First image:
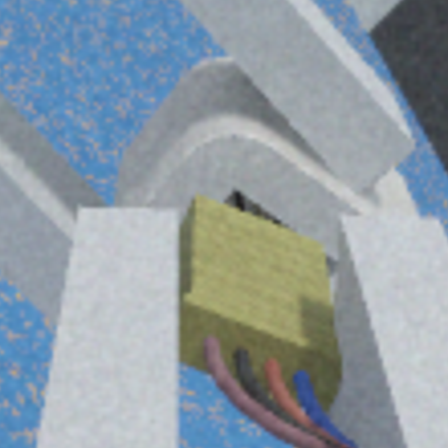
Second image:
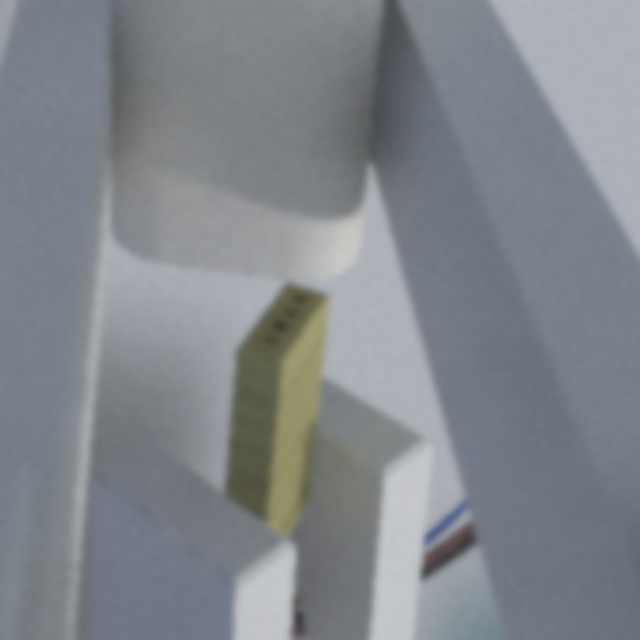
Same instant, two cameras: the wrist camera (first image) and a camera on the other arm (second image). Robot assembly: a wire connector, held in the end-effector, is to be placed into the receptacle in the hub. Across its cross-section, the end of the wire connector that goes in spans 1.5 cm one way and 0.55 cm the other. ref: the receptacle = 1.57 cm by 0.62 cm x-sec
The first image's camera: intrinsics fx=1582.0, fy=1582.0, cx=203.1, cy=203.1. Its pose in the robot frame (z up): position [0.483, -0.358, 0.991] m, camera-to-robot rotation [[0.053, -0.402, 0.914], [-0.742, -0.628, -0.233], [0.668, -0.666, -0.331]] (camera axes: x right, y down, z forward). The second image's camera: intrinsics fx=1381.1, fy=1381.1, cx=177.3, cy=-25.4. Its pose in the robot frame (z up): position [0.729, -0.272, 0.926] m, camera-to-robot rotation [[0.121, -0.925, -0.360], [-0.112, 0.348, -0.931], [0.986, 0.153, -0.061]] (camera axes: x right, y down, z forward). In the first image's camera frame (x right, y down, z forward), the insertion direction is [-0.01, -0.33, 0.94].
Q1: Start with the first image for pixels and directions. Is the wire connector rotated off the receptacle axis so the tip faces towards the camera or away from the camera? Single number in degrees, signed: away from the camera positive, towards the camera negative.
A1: -1
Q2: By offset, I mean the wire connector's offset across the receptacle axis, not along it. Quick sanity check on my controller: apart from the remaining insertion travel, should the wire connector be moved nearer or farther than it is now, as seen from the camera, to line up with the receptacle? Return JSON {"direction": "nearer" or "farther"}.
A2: {"direction": "farther"}
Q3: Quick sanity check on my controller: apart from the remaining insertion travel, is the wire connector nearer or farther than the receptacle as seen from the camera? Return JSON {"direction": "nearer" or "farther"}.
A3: {"direction": "nearer"}
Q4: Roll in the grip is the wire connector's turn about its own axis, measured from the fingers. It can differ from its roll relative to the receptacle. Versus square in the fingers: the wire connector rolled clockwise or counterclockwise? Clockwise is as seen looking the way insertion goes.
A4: Clockwise
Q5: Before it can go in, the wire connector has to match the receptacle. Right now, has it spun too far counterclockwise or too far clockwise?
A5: counterclockwise
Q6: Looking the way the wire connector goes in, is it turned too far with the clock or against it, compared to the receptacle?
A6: Against it
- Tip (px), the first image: (249, 238)
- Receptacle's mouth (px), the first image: (272, 246)
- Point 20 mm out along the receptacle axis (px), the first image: (282, 315)
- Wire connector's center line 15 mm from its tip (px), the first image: (252, 295)
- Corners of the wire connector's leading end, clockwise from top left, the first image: (195, 191), (322, 241), (302, 284), (175, 235)
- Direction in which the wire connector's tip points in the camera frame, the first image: [0.01, -0.36, 0.93]
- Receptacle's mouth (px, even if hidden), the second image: (276, 207)
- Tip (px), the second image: (285, 319)
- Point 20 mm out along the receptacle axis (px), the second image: (268, 355)
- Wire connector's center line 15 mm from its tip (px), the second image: (274, 428)
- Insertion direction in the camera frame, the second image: [0.02, -0.94, -0.35]
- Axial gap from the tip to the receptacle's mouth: 10.8 mm
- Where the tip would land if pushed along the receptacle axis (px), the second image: (290, 235)
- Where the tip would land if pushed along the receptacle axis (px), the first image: (245, 205)
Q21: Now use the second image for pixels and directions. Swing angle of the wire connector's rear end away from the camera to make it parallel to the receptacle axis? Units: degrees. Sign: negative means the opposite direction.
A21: 0
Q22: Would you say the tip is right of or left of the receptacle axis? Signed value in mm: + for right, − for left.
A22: +1.6
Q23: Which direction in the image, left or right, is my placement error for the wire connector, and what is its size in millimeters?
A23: Right, 1.6 mm
